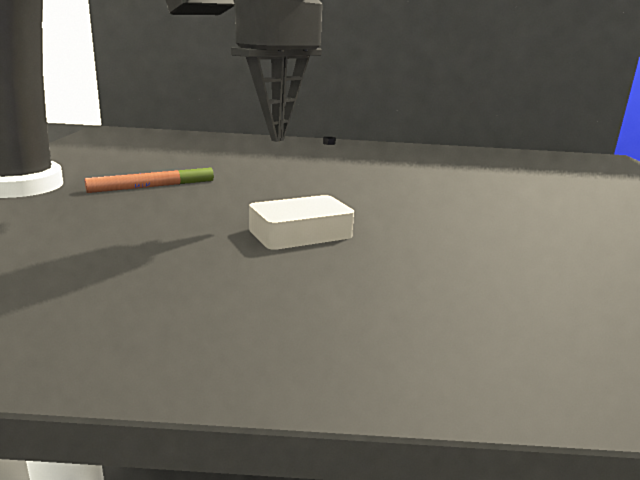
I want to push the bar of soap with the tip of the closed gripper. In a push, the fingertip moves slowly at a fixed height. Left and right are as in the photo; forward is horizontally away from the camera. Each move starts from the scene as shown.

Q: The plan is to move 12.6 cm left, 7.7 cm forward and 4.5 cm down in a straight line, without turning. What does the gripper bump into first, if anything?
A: Nothing

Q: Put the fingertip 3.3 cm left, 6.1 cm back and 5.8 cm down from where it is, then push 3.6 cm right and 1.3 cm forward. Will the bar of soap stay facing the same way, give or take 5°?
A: Yes

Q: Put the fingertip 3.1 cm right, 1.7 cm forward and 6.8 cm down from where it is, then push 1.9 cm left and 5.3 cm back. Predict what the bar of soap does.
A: It slides, and turns counterclockwise by about 25° (seen from above).

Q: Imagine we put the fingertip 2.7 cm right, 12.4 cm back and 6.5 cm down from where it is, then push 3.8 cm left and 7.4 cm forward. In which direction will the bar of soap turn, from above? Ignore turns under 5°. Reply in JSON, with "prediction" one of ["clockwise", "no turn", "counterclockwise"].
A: {"prediction": "clockwise"}

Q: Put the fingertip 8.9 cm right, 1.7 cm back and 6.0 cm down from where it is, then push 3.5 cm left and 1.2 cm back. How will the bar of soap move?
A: It slides along with almost no turn.

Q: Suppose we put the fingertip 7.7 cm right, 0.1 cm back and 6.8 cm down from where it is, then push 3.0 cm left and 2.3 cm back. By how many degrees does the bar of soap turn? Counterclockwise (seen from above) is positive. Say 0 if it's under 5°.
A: 0

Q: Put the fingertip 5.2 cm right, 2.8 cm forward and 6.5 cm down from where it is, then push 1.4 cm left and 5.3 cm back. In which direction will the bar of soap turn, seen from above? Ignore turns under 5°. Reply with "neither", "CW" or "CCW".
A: CW

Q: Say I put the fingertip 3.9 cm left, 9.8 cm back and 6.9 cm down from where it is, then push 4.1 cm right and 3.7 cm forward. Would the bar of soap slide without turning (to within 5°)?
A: Yes

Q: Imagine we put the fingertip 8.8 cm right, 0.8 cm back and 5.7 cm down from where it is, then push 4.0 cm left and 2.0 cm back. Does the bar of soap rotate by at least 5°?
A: No.

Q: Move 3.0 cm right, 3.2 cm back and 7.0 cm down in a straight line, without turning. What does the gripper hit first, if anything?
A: The bar of soap

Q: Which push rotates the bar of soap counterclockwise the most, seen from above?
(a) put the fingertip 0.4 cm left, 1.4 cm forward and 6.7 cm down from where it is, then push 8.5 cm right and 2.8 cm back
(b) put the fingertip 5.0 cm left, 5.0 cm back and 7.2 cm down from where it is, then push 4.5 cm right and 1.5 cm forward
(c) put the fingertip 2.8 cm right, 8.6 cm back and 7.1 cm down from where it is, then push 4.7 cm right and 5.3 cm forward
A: (c)

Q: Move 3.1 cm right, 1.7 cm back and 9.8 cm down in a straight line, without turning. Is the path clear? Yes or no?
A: No
